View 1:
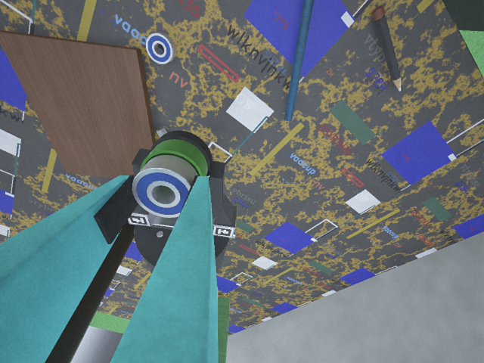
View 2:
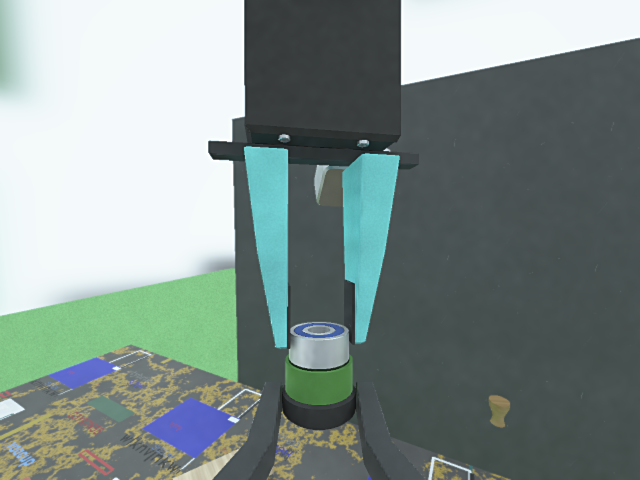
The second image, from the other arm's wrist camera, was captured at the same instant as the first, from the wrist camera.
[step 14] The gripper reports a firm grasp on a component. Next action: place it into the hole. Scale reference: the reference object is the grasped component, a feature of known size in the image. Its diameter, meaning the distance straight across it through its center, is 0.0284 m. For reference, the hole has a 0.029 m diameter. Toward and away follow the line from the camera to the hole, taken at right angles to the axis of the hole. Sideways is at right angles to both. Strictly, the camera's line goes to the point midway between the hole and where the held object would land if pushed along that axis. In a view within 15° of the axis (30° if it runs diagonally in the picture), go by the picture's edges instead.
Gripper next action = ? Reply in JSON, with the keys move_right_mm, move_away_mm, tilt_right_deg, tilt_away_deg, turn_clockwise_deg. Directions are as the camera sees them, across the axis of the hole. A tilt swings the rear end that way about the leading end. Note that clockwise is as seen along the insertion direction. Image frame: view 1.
{"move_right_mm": -0.1, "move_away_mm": -0.2, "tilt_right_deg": 0, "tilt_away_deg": 0, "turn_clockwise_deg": 0}
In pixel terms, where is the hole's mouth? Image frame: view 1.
(172, 178)
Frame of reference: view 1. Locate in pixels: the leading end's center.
(171, 180)
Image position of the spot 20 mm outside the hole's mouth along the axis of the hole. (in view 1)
(158, 203)
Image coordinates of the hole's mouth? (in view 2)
(319, 358)
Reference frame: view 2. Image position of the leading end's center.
(319, 356)
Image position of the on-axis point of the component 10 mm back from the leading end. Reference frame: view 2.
(319, 335)
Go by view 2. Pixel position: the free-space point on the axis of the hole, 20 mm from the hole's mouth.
(319, 316)
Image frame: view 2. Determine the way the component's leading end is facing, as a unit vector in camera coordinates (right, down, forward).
[0.00, 1.00, 0.02]
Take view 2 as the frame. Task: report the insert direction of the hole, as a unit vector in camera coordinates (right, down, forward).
[0.00, 1.00, 0.02]
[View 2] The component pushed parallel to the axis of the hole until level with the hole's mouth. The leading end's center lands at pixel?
(319, 358)
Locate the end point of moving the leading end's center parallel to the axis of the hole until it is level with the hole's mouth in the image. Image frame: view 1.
(172, 179)
